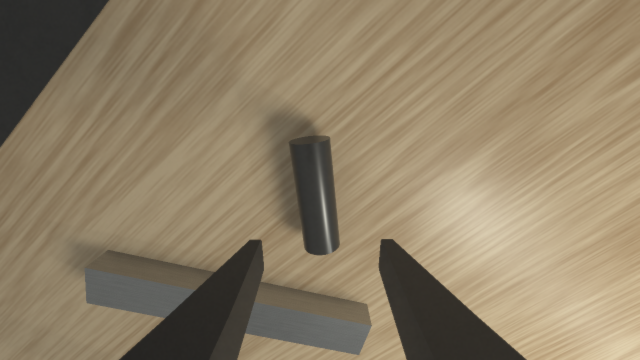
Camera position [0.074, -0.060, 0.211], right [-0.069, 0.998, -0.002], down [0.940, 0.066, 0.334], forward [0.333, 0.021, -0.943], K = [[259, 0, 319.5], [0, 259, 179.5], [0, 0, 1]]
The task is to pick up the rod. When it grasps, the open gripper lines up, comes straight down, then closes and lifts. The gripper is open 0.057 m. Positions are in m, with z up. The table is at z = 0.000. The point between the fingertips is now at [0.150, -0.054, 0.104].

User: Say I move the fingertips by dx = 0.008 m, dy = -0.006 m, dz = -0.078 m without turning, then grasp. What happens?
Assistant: It slips out of the fingers as they lift.

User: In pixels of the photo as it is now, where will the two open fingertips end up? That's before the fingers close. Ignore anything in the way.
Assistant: [276, 201] and [349, 201]

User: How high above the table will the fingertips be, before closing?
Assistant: 0.026 m
